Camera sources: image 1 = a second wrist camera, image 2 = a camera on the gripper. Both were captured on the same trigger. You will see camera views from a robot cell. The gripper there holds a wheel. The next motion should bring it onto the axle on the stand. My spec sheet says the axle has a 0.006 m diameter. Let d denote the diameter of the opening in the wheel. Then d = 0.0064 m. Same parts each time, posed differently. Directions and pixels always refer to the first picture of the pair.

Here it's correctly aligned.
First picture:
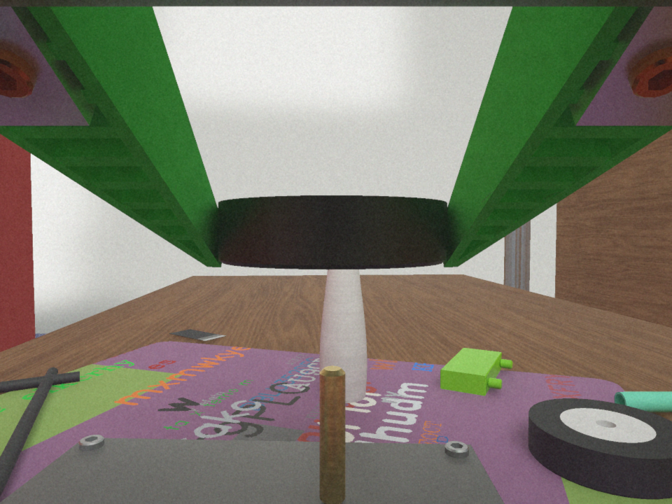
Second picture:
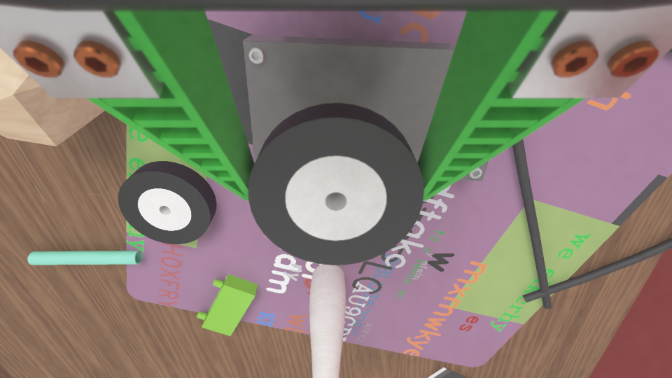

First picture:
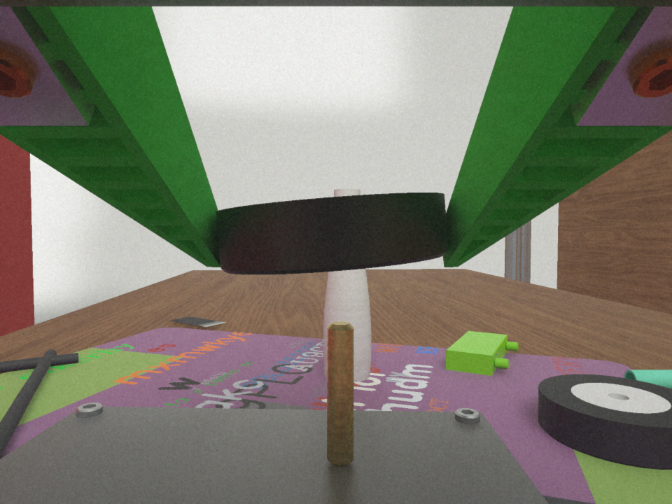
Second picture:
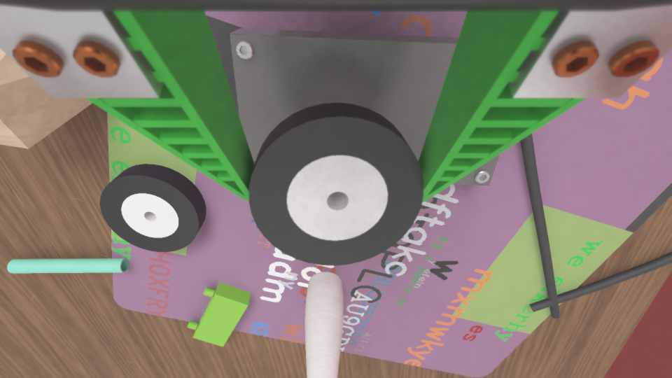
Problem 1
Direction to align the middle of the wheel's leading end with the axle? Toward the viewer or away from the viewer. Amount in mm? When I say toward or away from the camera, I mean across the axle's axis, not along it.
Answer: 4.0 mm toward

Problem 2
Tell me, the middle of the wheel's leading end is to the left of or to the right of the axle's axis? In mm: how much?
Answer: 1.3 mm left
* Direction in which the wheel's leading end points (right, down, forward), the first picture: [0.08, 1.00, 0.05]
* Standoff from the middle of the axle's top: 13.5 mm
